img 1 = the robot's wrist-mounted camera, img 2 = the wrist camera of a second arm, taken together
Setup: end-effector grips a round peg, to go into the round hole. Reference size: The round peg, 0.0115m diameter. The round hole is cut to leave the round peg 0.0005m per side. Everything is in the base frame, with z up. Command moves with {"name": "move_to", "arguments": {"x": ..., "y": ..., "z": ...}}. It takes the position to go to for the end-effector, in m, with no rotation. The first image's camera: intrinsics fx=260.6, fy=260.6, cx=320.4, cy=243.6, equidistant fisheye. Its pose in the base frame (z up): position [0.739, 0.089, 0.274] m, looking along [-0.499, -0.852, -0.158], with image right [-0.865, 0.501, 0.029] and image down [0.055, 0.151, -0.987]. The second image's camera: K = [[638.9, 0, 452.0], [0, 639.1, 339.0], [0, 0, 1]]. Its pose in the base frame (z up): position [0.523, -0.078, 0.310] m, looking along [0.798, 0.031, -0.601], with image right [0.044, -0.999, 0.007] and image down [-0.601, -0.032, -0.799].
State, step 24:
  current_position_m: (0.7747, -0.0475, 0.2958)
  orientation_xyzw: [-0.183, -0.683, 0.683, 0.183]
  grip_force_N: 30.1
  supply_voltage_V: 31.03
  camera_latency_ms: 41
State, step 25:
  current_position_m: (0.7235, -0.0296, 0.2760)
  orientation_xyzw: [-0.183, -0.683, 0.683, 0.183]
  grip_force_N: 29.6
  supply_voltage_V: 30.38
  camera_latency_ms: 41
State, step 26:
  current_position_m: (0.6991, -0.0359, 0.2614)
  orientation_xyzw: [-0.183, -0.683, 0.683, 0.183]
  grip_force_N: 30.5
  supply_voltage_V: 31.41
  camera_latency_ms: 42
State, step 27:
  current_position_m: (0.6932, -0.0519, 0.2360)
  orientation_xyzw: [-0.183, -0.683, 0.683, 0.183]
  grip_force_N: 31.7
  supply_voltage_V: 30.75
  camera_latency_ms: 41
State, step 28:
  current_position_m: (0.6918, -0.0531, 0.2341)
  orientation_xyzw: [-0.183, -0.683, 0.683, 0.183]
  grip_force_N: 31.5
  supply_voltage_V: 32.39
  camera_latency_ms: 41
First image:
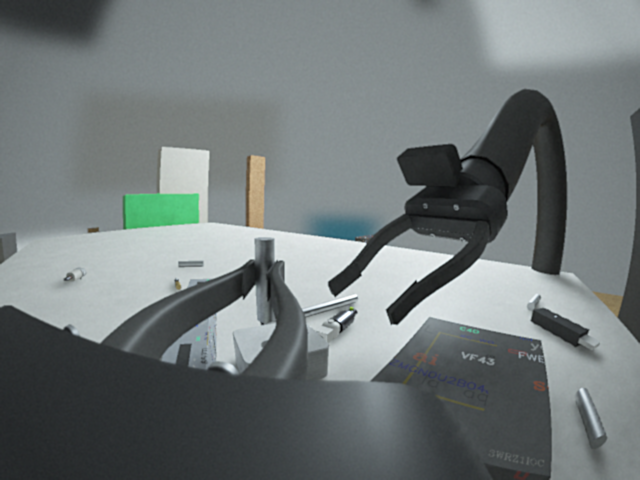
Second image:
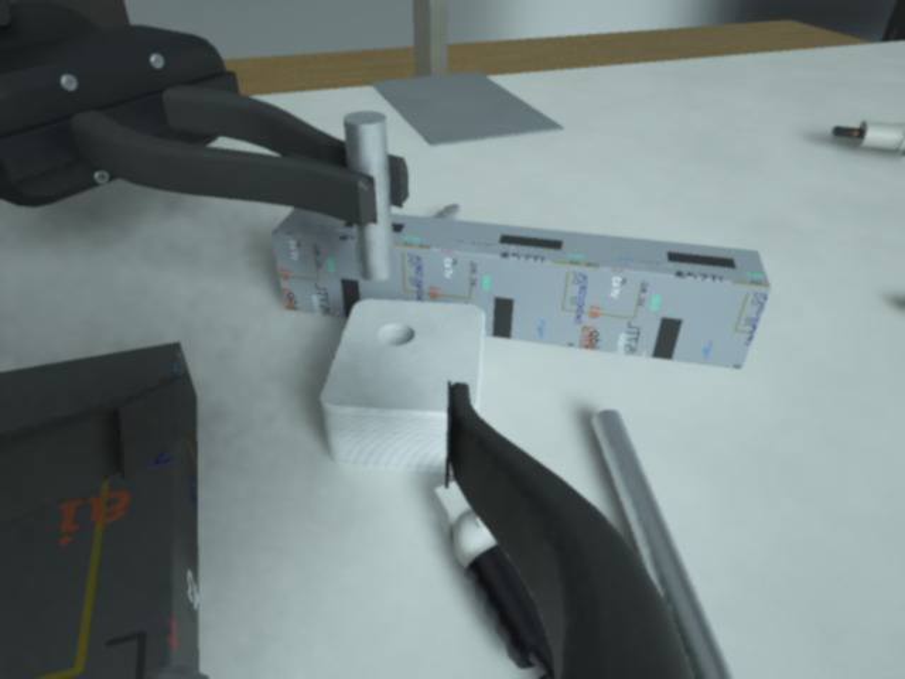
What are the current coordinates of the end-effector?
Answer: (0.6918, -0.0531, 0.2341)
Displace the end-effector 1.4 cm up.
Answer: {"name": "move_to", "arguments": {"x": 0.6918, "y": -0.0531, "z": 0.2481}}
